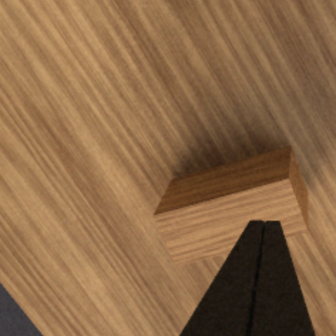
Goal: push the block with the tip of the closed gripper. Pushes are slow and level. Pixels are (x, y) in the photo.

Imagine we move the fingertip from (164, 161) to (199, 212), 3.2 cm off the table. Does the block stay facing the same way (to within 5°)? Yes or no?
No
